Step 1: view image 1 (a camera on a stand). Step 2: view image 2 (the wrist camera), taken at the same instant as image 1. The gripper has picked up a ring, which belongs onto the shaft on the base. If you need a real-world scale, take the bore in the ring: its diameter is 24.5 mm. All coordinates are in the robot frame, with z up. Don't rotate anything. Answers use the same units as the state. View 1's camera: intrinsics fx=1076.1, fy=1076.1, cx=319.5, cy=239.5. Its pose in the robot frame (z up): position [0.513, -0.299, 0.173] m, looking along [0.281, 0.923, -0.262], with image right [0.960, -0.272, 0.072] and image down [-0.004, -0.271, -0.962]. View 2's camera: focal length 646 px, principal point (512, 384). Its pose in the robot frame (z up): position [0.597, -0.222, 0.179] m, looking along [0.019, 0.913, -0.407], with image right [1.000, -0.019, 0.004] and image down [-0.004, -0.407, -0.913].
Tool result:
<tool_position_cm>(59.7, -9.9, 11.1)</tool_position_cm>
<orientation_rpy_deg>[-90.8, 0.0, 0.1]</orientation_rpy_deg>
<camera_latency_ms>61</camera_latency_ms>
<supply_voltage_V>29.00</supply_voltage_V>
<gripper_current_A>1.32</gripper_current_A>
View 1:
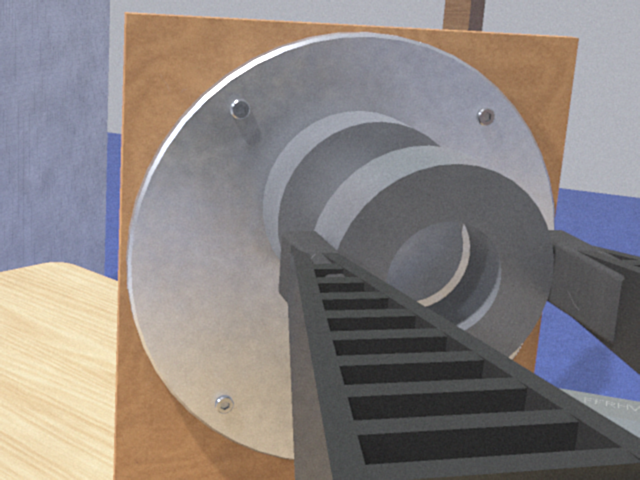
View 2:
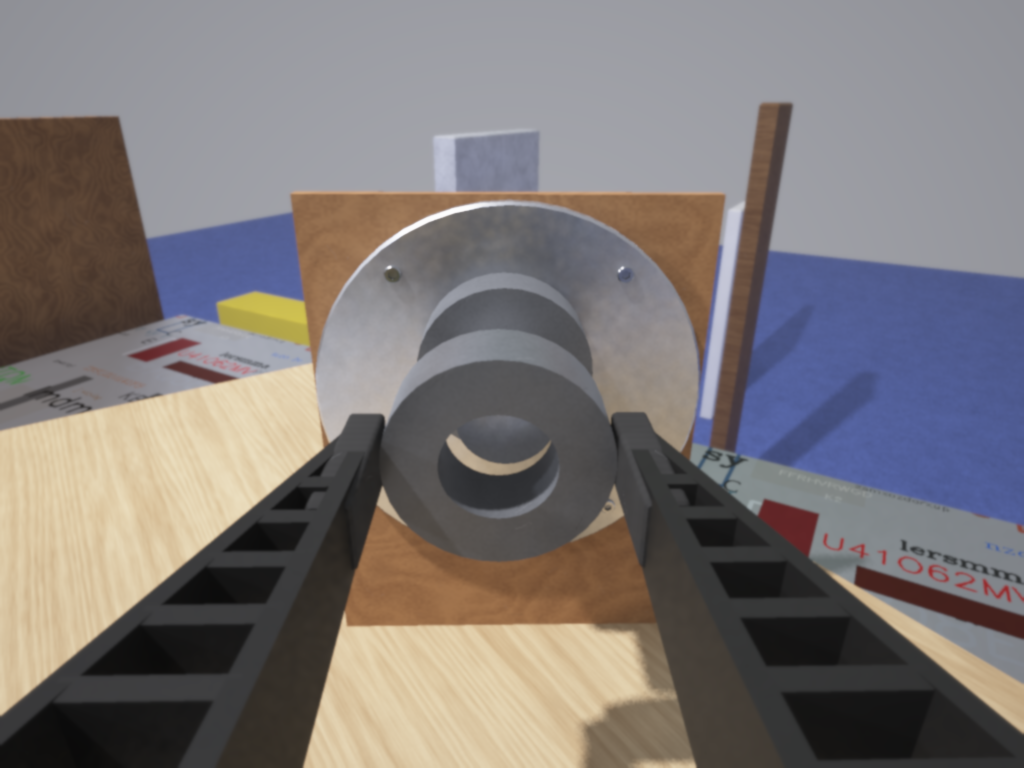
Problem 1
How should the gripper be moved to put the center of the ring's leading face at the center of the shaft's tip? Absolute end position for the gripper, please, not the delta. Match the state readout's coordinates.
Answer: (59.9, -9.3, 11.0)
